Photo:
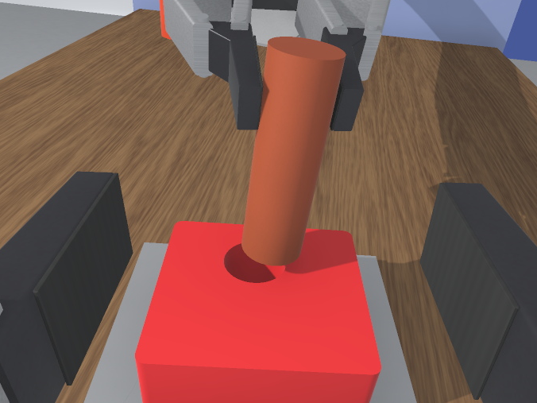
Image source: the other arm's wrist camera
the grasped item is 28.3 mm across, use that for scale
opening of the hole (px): (255, 261)
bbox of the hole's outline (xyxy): [223, 241, 286, 282]
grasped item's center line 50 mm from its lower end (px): (288, 150)
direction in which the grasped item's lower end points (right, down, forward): [-0.14, 0.81, 0.57]
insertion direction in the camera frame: [-0.07, 0.81, 0.58]
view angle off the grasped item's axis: 52°
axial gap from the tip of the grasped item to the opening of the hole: 8.7 mm
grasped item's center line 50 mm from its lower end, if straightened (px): (280, 150)
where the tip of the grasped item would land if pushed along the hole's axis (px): (270, 260)
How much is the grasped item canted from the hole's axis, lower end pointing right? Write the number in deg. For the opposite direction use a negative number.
-4
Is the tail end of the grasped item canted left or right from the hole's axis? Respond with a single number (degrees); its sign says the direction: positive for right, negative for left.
4
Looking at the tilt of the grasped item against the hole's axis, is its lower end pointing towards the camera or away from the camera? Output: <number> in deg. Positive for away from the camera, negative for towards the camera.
-1
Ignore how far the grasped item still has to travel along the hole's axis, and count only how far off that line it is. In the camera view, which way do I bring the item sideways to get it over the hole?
To the left
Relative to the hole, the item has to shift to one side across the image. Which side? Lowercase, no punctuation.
left
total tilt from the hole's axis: 4°
